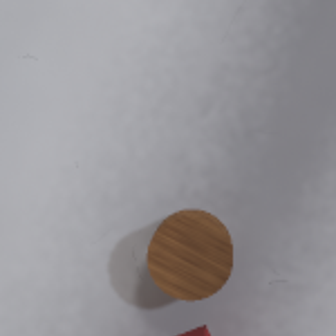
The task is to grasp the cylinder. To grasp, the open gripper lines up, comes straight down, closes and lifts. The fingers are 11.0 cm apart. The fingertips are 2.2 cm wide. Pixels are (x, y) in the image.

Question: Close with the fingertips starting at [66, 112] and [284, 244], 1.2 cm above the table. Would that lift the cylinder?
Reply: No
